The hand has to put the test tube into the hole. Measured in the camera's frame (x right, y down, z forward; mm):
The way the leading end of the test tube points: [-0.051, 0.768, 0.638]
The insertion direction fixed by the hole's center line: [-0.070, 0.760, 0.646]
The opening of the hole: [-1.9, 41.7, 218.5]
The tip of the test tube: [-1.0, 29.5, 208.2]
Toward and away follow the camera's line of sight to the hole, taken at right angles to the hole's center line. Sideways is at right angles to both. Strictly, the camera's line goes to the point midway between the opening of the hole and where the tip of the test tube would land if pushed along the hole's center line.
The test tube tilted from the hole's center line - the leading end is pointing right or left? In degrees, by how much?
1° right

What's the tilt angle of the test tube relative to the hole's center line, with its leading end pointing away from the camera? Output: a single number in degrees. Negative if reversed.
-1

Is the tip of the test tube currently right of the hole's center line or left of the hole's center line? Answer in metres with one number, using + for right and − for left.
-0.0002
